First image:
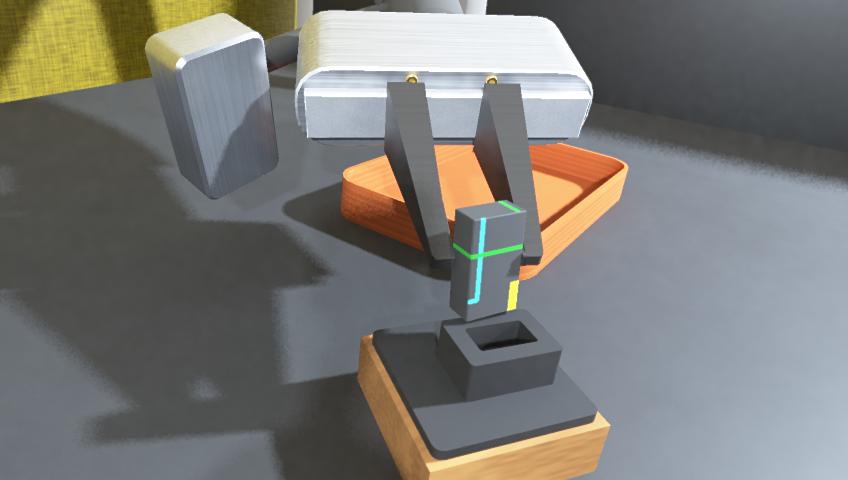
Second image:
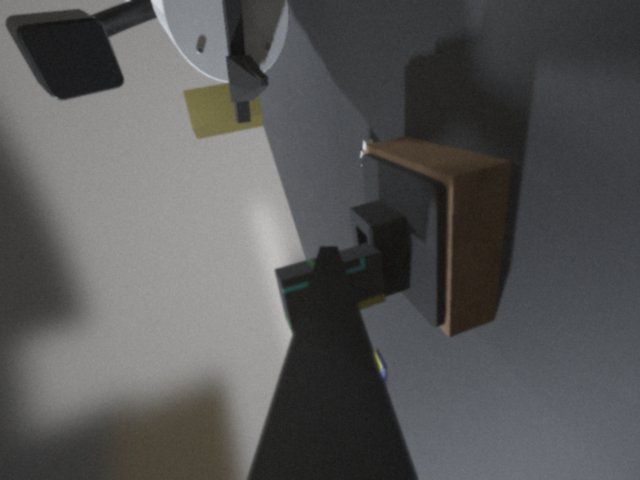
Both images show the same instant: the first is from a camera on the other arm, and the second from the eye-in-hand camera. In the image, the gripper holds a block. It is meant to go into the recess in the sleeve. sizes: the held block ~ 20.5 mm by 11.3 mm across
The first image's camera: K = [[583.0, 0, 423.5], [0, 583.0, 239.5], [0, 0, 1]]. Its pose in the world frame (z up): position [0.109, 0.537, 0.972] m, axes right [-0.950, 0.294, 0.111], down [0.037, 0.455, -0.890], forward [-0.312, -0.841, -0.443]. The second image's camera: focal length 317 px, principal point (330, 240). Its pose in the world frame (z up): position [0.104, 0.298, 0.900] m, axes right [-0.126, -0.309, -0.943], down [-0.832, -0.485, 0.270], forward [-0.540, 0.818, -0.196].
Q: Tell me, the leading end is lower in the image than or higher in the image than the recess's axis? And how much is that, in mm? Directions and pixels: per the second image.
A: lower, 8.6 mm
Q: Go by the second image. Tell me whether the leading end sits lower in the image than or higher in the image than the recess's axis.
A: lower
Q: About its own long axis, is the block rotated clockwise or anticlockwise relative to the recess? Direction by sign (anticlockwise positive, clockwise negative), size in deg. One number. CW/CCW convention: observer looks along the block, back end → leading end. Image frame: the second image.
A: 6
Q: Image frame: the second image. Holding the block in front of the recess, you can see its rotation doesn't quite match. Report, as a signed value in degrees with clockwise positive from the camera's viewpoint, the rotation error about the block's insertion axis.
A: -6 degrees
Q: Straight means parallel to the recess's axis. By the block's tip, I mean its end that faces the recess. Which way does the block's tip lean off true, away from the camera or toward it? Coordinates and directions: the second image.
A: Away
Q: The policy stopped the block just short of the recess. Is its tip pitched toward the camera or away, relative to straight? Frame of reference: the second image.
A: Its tip is pitched away from the camera.
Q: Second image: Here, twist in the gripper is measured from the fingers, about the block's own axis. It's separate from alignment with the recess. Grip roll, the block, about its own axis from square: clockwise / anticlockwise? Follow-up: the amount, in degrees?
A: anticlockwise, 21°
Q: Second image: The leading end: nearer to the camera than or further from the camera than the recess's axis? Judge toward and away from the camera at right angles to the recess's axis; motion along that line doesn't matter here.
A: nearer
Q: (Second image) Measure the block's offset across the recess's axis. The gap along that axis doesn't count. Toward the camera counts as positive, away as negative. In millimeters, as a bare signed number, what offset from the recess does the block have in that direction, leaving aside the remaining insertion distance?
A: 11.8
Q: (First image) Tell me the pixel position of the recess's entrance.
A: (501, 335)
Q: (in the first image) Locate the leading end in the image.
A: (482, 307)
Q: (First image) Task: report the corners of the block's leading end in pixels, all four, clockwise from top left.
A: (448, 306), (497, 294), (516, 308), (466, 322)
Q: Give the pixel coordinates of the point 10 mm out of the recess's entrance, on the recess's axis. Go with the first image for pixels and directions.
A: (506, 309)
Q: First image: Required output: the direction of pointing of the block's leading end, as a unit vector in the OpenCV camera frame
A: [-0.03, 0.91, 0.41]
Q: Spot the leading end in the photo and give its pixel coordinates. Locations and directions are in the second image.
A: (376, 271)
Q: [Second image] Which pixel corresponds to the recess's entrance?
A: (363, 252)
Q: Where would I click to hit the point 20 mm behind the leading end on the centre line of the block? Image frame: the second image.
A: (327, 287)
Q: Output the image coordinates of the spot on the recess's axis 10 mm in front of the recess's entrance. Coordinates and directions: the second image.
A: (341, 259)
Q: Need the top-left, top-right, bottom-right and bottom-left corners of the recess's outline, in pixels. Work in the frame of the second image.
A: (355, 224), (367, 235), (372, 281), (361, 267)
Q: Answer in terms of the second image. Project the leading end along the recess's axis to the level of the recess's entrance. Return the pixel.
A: (379, 271)
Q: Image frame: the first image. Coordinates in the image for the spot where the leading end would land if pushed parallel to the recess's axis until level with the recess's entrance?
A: (481, 310)
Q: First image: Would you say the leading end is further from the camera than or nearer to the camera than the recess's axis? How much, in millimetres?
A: further, 12.3 mm
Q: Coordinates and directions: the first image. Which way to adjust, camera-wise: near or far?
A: Near.
